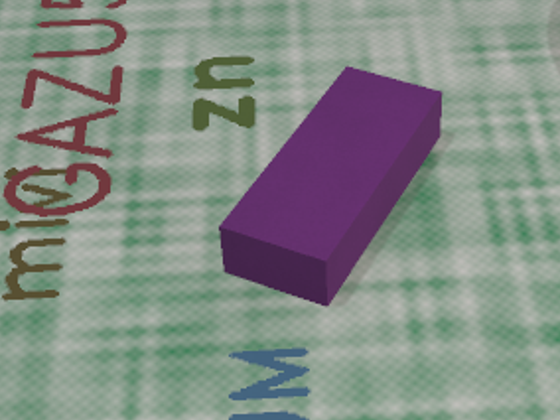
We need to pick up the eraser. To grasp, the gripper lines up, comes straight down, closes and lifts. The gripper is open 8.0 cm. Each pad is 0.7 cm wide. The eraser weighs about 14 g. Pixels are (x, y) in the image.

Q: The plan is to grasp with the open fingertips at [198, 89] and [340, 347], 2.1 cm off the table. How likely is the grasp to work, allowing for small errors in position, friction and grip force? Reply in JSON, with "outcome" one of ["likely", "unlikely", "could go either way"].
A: {"outcome": "unlikely"}
